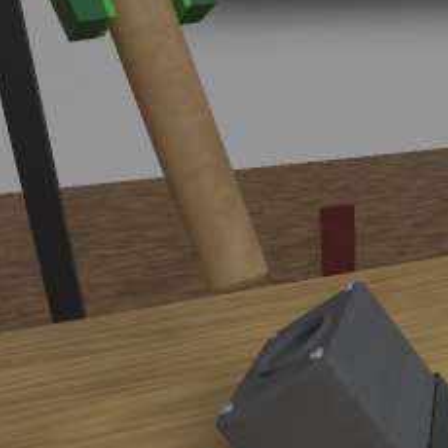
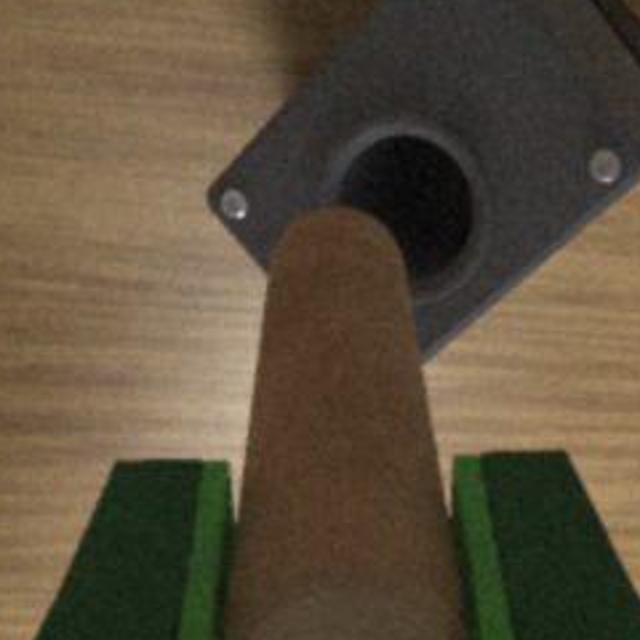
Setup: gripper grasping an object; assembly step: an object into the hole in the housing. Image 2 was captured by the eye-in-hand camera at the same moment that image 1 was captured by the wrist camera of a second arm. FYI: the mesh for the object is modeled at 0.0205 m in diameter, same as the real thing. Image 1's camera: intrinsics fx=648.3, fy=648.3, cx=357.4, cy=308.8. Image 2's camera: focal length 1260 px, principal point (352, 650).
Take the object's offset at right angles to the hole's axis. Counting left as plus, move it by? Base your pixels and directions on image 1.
-1 mm
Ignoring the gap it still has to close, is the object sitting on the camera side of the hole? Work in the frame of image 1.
Yes
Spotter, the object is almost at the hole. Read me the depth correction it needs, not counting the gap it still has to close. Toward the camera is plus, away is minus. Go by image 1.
-5 mm
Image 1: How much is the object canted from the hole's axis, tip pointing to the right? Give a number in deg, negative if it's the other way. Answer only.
-19
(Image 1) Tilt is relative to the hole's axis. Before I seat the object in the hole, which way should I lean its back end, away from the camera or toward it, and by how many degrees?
Toward the camera, by 3 degrees.
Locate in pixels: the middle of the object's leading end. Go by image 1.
(239, 284)
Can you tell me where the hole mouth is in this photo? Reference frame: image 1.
(291, 341)
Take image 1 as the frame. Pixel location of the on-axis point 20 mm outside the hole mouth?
(253, 296)
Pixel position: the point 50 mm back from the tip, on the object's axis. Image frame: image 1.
(183, 132)
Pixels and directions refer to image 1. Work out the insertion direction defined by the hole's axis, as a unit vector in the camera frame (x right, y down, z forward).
[0.59, 0.77, 0.25]
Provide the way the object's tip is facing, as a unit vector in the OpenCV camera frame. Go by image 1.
[0.32, 0.94, 0.15]
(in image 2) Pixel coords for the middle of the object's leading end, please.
(336, 273)
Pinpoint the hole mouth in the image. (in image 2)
(401, 212)
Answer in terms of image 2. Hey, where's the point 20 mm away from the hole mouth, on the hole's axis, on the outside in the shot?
(365, 238)
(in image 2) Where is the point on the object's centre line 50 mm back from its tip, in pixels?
(339, 399)
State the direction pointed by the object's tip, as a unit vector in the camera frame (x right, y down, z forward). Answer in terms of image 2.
[-0.02, -0.55, 0.84]
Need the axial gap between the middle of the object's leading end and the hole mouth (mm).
26 mm
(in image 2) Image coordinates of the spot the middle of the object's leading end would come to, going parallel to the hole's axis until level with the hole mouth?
(386, 237)
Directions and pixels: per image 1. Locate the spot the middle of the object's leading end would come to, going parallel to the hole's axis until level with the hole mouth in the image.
(290, 346)
